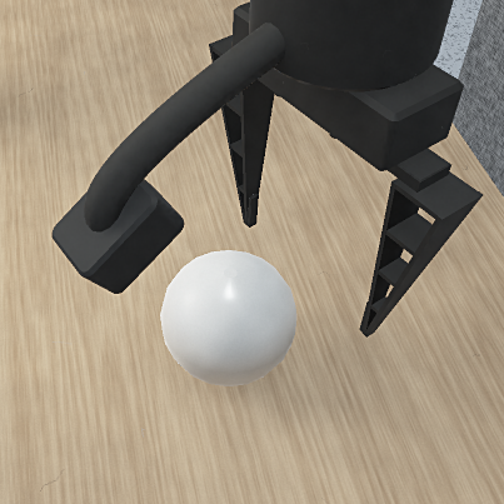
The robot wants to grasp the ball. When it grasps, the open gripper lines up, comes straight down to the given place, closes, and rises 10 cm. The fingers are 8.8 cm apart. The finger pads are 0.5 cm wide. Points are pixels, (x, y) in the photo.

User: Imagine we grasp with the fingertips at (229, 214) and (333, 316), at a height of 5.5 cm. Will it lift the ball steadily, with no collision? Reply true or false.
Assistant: false
